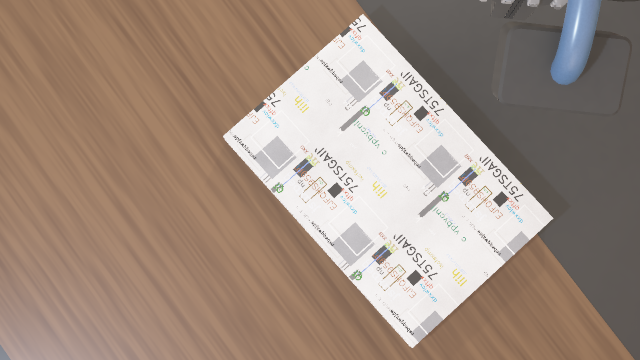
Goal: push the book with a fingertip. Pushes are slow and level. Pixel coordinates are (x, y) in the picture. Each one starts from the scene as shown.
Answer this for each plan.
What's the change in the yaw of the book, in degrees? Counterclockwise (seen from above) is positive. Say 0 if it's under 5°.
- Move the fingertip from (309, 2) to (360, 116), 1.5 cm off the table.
0
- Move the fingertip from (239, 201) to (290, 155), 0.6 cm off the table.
-17
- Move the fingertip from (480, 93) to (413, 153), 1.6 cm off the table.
0
